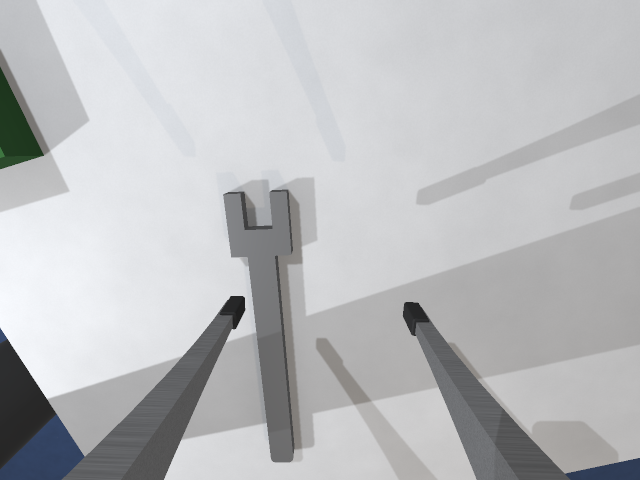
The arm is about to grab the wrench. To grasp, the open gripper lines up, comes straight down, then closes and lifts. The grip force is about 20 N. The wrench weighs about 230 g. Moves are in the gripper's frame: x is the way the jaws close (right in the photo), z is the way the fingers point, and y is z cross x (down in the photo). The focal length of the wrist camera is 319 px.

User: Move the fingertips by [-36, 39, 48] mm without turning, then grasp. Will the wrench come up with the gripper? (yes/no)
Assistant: yes

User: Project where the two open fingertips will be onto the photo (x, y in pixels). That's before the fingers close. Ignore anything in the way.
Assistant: [207, 323] and [319, 327]

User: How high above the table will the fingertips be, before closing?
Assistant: 5 mm

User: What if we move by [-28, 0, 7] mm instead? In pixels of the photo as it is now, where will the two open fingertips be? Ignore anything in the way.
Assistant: [187, 294] and [338, 300]

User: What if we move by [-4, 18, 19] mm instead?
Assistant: [247, 318] and [382, 323]
